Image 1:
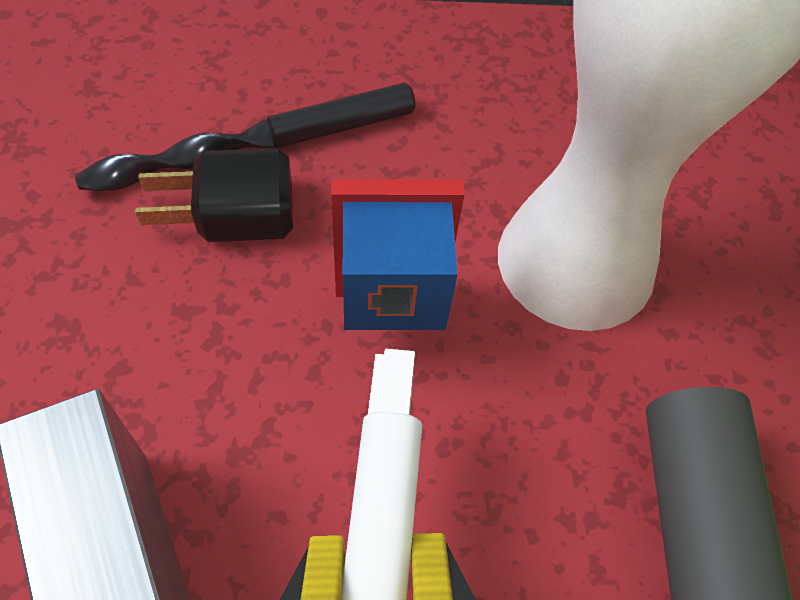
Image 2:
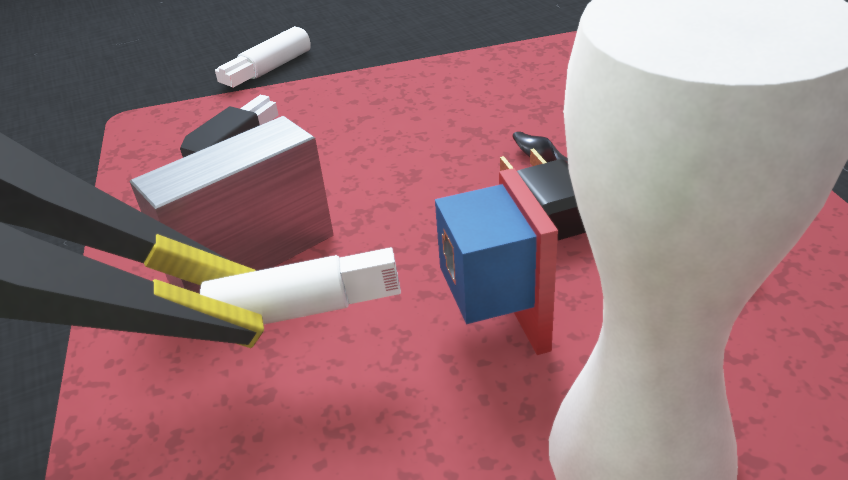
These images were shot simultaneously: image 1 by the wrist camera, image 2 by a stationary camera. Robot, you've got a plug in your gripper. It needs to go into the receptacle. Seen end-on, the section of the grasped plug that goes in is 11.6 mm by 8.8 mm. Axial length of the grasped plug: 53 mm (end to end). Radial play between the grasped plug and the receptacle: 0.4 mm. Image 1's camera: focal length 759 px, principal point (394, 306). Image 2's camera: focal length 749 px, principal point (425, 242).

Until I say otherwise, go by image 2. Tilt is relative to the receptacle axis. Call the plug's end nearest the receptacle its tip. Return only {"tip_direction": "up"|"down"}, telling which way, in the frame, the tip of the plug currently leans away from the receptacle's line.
{"tip_direction": "down"}
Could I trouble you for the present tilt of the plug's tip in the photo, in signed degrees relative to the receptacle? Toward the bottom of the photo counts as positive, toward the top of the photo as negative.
+2°
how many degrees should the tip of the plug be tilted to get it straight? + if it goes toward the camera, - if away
-8°
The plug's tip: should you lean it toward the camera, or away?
away
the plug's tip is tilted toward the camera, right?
yes
